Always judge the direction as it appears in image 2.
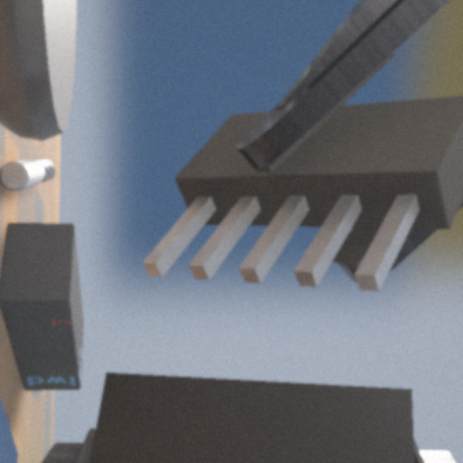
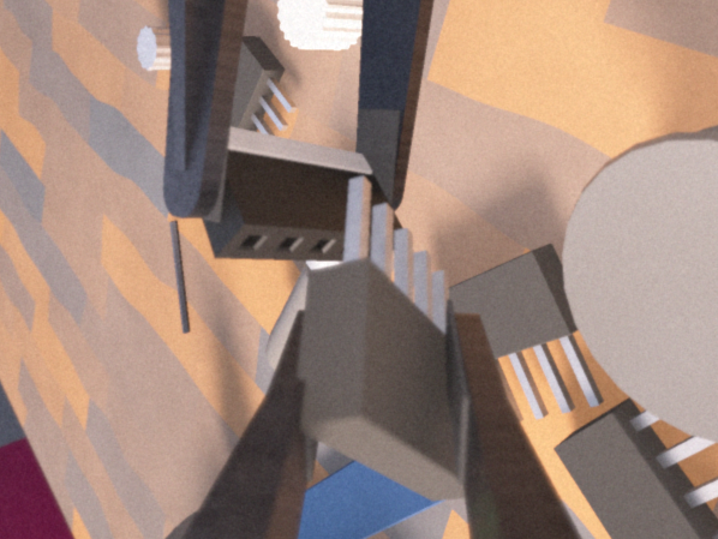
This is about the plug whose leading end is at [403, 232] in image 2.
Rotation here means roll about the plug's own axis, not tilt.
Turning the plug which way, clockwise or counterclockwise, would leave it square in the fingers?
Clockwise
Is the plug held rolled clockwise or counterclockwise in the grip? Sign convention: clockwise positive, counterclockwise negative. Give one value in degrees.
-26
